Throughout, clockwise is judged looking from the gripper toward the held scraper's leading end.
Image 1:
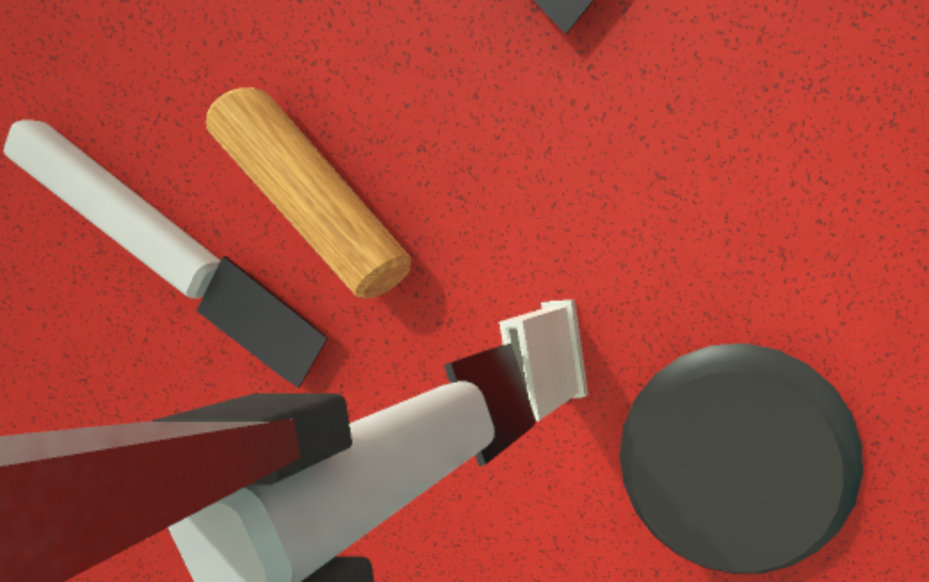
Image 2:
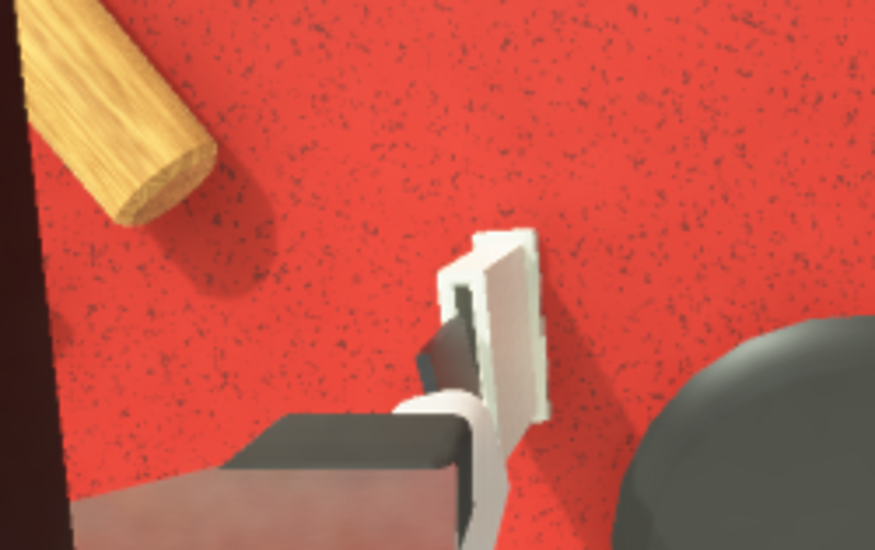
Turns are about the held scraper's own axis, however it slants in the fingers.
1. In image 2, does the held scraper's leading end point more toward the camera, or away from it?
away

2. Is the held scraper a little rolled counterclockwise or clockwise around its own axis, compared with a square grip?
counterclockwise

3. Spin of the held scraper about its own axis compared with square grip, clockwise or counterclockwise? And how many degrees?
counterclockwise, 13.1°

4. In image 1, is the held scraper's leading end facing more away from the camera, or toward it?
away
